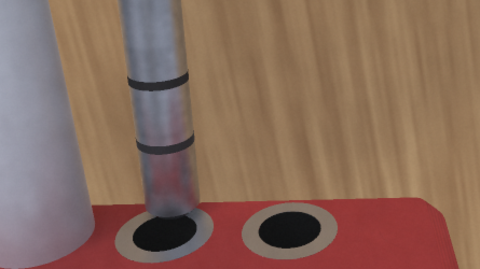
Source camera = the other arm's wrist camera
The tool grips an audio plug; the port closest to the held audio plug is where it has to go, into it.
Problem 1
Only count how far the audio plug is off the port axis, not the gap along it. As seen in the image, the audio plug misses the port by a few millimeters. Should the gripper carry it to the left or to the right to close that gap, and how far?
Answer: To the left, 1 mm
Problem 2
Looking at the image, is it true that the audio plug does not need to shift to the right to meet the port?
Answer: Yes
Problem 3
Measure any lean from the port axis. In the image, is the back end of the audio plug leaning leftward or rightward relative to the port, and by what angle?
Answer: Rightward, 2°
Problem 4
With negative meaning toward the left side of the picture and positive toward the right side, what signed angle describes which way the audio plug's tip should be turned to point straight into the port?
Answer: +2°
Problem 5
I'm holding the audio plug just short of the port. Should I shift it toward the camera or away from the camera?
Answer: I should shift it toward the camera.
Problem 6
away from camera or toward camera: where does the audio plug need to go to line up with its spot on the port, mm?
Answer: toward camera, 4 mm
